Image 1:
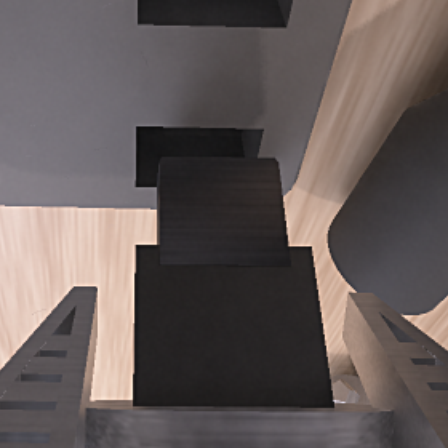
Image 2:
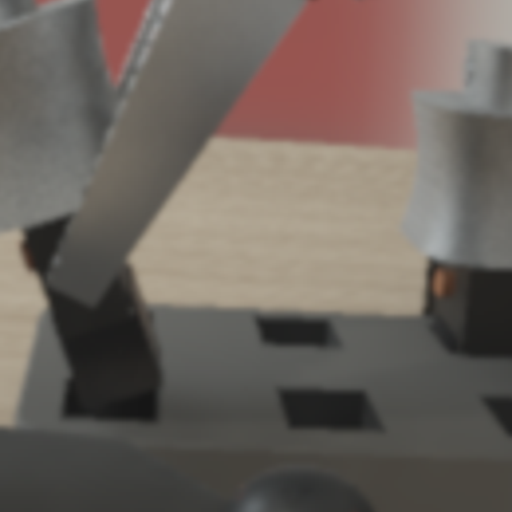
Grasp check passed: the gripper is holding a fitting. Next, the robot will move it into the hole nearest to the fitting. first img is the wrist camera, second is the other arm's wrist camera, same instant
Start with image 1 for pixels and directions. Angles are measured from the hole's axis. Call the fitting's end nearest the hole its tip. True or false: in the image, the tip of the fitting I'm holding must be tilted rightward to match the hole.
False

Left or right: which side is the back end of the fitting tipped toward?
Left

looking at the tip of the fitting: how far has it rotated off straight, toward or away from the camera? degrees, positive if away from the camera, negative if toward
-21°

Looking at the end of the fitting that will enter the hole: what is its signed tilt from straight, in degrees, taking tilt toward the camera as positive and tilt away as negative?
21°

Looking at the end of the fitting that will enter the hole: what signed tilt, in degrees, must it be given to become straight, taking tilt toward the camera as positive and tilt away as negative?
-21°

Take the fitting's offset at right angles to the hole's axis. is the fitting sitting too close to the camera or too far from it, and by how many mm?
too close to the camera, 1.8 mm

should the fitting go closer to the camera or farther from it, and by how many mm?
farther from the camera, 1.8 mm

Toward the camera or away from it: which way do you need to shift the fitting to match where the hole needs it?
Away

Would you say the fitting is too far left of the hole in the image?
No

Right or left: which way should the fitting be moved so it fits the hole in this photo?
left
